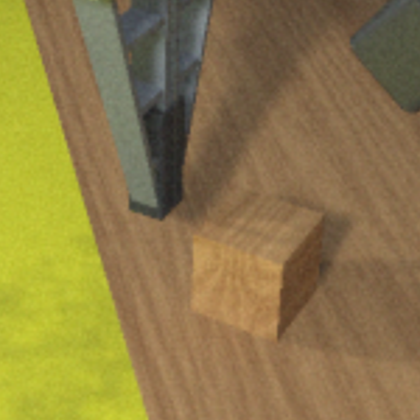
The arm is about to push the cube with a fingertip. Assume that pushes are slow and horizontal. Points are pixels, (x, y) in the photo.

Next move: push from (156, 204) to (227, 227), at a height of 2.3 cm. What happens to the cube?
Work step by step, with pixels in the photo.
In the photo, it goes mostly right.
The center of mass is at (257, 263). Projected to the push's height, it's at (259, 237).
The push's line passes through the center of mass.
Pushing right, through the center of mass, slides it with almost no turn.
Answer: It slides along with almost no turn.
